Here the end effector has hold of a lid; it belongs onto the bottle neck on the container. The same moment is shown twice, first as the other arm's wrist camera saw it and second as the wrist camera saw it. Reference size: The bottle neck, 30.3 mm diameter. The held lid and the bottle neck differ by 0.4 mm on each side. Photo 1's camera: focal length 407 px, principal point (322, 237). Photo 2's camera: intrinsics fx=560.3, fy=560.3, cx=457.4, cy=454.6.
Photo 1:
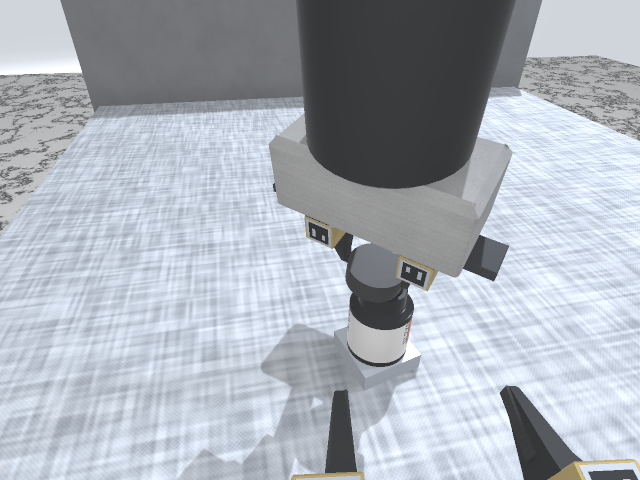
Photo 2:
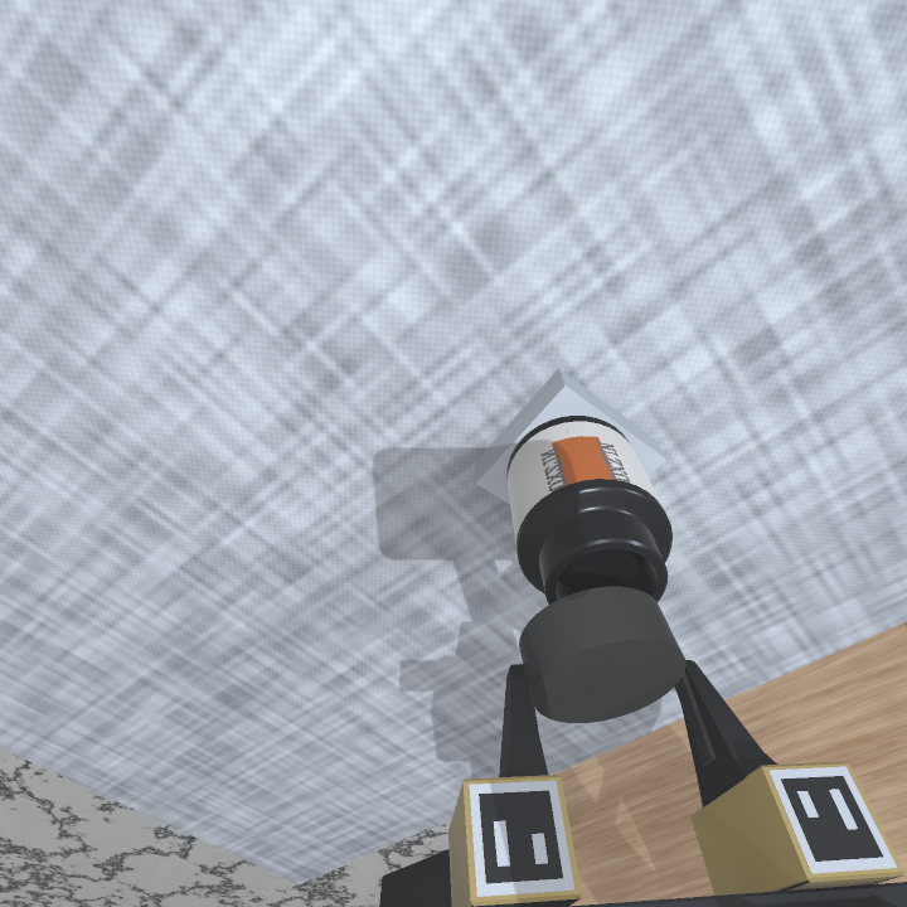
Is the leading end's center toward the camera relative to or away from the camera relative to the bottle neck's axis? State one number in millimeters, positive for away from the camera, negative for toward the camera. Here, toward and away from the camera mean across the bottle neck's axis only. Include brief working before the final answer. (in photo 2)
Photo 2: leading end at (589, 631), bottle neck at (606, 587)
Photo 1: leading end at (373, 279), bottle neck at (383, 286)
Let g be the gap along the axis, d the offset away from photo 2's camera, and s the offset to the right in photo 2
s ≈ -6.8 mm
In photo 2 it looks 8.9 mm out along the axis: 0.73 g + 0.69 d + 0.02 s = 8.9
In photo 1 it looks 3.2 mm out along the axis: 0.76 g - 0.65 d + 0.03 s = 3.2
Solving: g = 8.2 mm, d = 4.4 mm
=> +4.4

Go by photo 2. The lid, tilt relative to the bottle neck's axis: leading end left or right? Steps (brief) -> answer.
Leading end at (589, 631)
10 mm back along its center line: (603, 669)
If it were straight, that would be at (598, 666)
The difference has a component of 4.0 px right
At about 4.47 px/mm, that's 4.0 / 4.47 = 0.9 mm
Its tail end leans asin(0.9 / 10) = 5° that way, so its leading end points left
=> Left

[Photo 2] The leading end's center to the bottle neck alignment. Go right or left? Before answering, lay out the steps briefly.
Leading end at (589, 631), bottle neck at (606, 587)
Gap along the axis ≈ 8.3 mm
Pushed straight on, it lands at (583, 605)
Its miss has a component of 27.6 px left
Scale that way ≈ 4.05 px/mm
Offset = 27.6 / 4.05 = 6.8 mm
=> Right

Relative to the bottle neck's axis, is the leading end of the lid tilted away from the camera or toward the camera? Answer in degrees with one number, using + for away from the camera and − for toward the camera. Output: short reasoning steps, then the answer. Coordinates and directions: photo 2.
If it were straight, the lid would be seen about 50° from end-on
It's seen about 60° from end-on
Its tail end leans 60 - 50 = 10° away from the camera, so its leading end points toward the camera
=> -10
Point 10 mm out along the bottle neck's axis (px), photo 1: (385, 273)
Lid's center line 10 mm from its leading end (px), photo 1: (376, 268)
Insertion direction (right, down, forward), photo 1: [-0.01, 0.82, 0.57]
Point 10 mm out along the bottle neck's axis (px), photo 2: (616, 618)
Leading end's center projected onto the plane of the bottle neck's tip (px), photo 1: (372, 289)

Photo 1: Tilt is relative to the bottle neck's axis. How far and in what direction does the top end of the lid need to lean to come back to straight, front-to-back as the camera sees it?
10° away from the camera

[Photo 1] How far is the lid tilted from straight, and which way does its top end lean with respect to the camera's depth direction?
10 degrees, top end toward the camera
